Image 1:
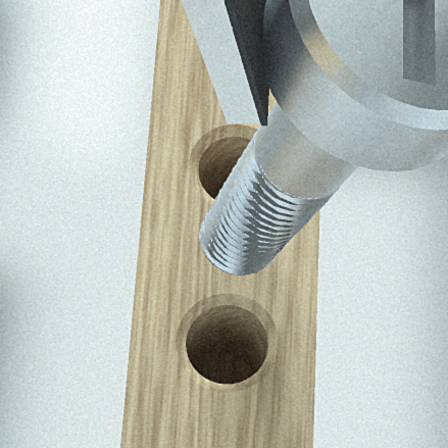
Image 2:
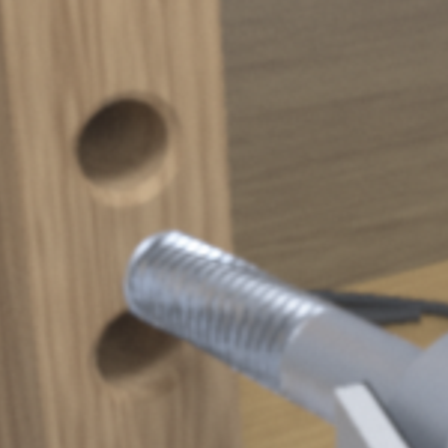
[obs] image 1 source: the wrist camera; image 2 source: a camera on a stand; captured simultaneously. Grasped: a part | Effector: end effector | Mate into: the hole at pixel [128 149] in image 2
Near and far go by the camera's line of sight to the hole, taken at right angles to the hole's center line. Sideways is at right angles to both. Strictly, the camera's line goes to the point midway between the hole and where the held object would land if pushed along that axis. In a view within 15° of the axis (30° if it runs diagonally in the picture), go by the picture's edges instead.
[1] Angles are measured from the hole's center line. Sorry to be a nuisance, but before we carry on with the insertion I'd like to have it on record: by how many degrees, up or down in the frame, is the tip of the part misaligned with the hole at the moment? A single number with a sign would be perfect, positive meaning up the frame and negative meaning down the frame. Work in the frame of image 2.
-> -8°
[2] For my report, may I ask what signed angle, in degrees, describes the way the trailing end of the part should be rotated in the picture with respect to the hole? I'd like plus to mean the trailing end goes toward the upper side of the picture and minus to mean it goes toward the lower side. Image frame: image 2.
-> -8°
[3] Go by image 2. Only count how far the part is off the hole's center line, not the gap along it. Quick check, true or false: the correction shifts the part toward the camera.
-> True
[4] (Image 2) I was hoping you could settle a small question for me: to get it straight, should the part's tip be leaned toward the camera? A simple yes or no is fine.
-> No
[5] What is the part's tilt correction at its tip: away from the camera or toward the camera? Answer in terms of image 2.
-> The tip needs 7° away from the camera.
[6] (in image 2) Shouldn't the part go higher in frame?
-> Yes
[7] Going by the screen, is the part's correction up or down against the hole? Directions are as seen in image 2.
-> The correction is up on the screen.
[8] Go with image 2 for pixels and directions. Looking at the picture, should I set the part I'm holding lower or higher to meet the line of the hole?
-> higher
